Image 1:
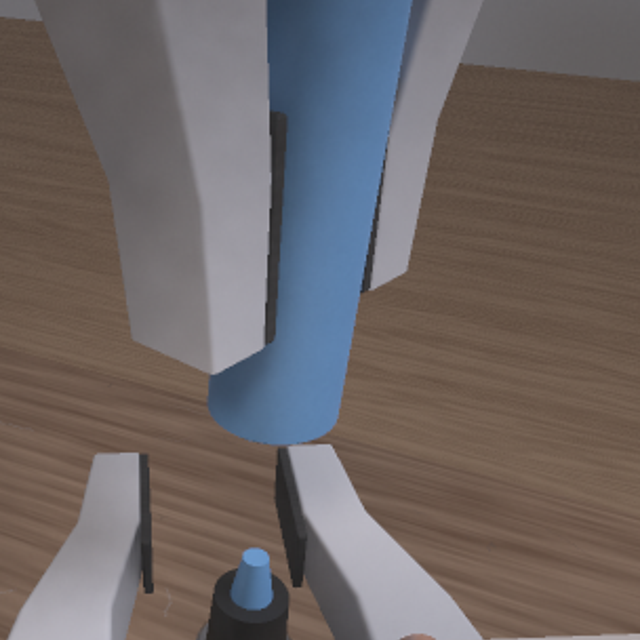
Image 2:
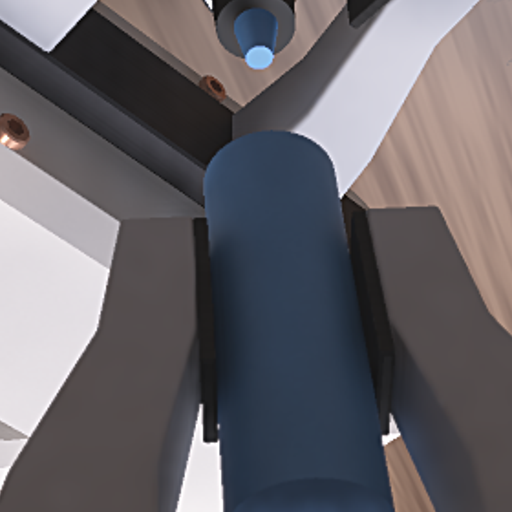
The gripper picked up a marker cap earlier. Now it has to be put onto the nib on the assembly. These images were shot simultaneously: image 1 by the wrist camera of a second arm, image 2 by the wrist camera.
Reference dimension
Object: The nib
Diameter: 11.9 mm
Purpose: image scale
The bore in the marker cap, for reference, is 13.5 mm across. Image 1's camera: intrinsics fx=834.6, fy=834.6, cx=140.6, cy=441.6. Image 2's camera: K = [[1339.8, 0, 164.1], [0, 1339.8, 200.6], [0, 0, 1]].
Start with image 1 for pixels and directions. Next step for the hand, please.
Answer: It's lined up and straight, so slide it straight on.
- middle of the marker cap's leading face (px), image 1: [272, 408]
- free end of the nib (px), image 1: [255, 557]
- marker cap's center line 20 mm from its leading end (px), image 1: [291, 249]
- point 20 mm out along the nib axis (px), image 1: [270, 438]
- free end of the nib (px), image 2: [259, 57]
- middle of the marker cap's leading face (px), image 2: [269, 180]
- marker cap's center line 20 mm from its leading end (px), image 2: [283, 302]
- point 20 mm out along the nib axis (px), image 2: [270, 153]
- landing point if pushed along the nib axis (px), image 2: [255, 58]
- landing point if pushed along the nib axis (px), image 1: [254, 559]
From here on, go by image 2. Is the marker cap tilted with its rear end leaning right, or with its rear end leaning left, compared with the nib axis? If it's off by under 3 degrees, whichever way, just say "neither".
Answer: neither
